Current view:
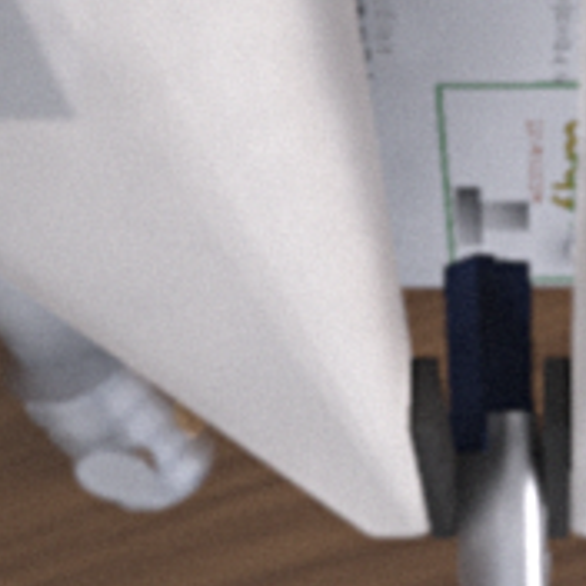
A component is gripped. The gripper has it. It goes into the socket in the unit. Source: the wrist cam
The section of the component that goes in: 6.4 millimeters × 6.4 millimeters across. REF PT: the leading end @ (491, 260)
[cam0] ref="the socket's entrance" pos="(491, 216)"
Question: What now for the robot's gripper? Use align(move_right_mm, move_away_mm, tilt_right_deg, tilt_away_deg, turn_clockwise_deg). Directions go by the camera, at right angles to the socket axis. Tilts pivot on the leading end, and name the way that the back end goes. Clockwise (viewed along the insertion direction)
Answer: align(-0.1, 7.0, -2, -34, -29)

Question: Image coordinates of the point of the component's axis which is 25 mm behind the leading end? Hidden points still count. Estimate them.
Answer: (501, 550)

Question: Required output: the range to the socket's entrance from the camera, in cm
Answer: 14.5 cm

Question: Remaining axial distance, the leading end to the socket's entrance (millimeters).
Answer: 12 mm

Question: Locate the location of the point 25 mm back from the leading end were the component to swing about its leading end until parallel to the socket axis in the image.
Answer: (490, 497)

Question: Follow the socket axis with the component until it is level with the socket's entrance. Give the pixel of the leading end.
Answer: (492, 157)
